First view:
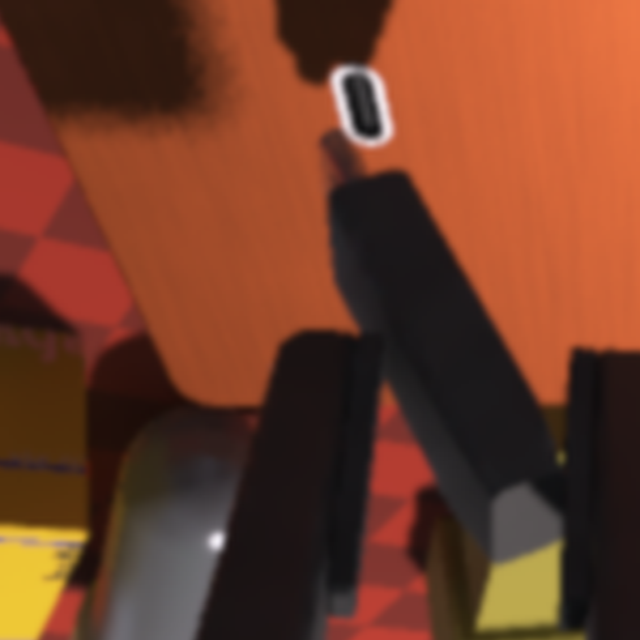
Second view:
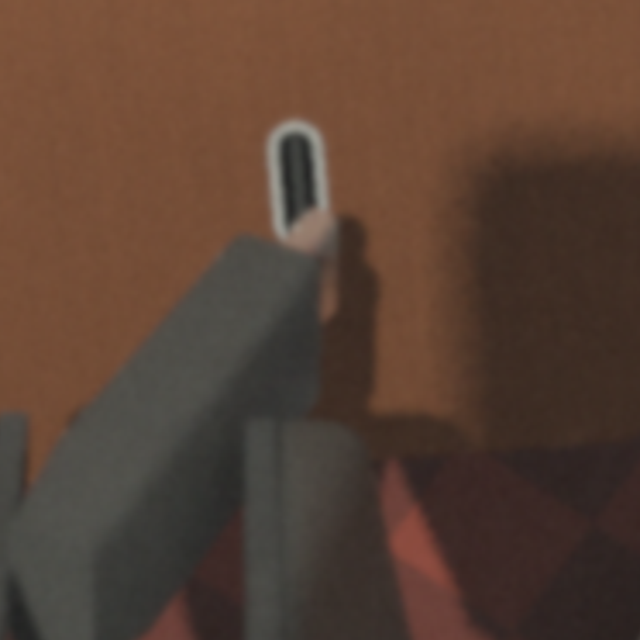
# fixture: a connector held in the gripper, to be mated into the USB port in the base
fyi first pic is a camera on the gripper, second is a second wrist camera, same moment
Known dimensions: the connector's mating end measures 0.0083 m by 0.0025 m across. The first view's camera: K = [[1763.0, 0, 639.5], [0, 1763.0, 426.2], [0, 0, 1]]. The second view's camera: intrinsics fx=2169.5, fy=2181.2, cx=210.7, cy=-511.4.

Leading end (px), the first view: (335, 164)
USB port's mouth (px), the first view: (362, 106)
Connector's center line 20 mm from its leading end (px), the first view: (434, 347)
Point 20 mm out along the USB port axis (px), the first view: (341, 310)
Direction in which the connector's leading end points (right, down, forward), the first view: [-0.45, -0.74, 0.49]
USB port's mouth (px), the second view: (298, 185)
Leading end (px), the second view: (321, 259)
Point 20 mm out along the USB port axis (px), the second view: (306, 330)
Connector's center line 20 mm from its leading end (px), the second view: (188, 429)
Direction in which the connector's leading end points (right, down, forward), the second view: [0.46, -0.22, 0.86]
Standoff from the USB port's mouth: 7.5 mm
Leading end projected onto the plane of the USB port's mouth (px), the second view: (318, 208)
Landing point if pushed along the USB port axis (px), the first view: (343, 90)
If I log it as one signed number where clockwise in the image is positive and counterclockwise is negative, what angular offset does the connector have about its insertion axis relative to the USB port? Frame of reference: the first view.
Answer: 6.9°
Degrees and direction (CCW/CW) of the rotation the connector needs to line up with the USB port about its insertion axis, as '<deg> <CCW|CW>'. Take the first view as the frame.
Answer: 6.9 CCW
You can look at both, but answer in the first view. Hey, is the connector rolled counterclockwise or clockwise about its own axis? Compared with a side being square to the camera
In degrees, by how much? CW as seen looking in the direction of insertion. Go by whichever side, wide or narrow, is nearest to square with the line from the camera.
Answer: 16.3° clockwise
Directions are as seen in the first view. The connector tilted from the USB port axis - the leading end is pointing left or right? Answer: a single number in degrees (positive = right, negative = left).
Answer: -25.5
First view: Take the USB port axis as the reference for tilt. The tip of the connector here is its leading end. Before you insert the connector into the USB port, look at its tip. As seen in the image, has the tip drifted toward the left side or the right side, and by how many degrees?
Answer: The left side, 25.5 degrees
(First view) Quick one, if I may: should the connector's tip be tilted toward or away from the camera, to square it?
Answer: Toward
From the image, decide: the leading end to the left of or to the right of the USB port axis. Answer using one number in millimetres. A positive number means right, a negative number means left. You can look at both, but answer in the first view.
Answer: -1.7
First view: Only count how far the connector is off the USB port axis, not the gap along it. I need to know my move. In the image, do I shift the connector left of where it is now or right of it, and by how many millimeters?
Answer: Right of it, 1.7 mm
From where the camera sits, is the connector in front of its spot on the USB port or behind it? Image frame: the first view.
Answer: in front
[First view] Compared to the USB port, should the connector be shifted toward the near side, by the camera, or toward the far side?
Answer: Toward the far side, 1.6 mm.
